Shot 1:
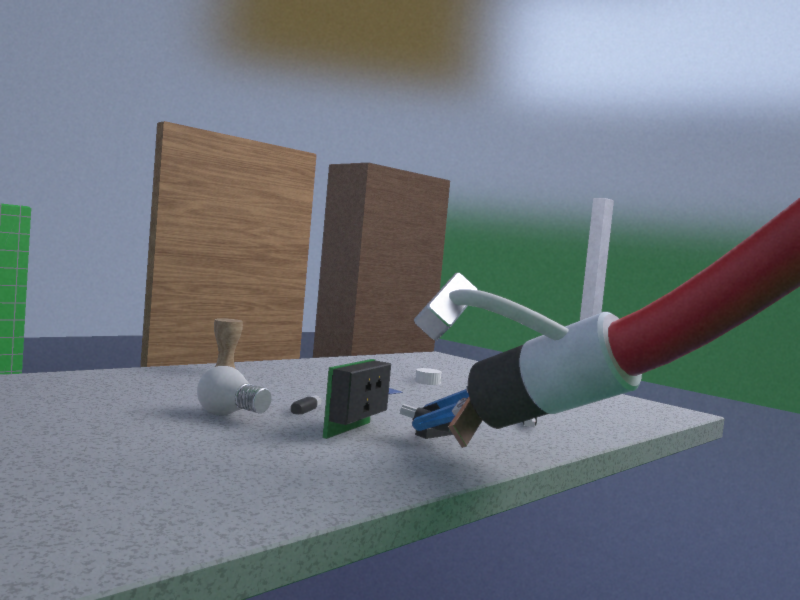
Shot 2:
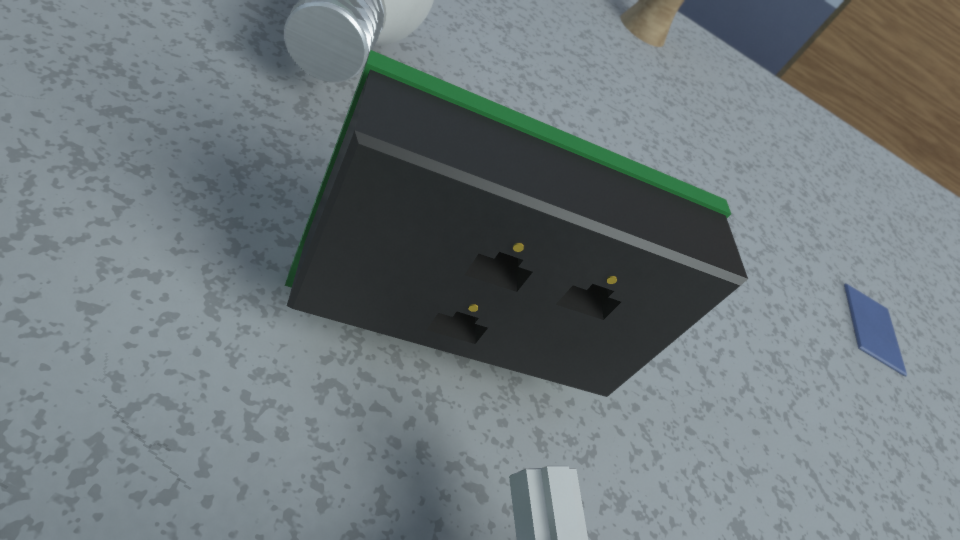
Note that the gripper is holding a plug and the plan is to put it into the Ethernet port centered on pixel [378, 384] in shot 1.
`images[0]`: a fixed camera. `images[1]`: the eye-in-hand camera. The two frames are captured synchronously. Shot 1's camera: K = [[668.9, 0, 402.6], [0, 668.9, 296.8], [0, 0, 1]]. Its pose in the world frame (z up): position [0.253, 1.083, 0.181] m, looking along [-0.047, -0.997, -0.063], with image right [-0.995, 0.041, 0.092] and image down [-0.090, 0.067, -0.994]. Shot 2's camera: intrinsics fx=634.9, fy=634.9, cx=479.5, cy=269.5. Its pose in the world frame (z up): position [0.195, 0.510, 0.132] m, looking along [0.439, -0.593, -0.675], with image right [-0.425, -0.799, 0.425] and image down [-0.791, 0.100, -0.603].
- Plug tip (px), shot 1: (401, 409)
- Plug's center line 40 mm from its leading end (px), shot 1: (439, 422)
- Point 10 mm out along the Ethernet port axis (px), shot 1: (387, 386)
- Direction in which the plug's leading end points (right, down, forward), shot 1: [-0.93, -0.28, 0.22]
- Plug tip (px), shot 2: (542, 471)
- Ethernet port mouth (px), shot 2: (588, 303)
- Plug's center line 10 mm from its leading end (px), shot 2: (550, 525)
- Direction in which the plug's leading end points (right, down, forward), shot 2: [-0.10, -0.88, 0.46]
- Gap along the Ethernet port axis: 29.1 mm
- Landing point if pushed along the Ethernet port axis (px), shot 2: (536, 349)
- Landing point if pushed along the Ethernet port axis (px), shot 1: (376, 404)
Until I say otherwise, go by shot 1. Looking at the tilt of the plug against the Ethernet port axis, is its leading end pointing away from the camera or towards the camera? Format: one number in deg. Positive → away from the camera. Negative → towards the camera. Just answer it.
-15
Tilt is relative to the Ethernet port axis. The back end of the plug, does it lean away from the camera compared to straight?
Yes
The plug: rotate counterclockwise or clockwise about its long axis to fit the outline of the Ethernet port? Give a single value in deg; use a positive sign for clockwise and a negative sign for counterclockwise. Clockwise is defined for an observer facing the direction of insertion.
-1
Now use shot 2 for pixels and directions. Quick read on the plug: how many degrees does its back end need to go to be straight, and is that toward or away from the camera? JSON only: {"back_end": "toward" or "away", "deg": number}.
{"back_end": "toward", "deg": 15}
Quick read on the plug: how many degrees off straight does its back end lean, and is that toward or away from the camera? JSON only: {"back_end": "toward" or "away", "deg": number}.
{"back_end": "away", "deg": 15}
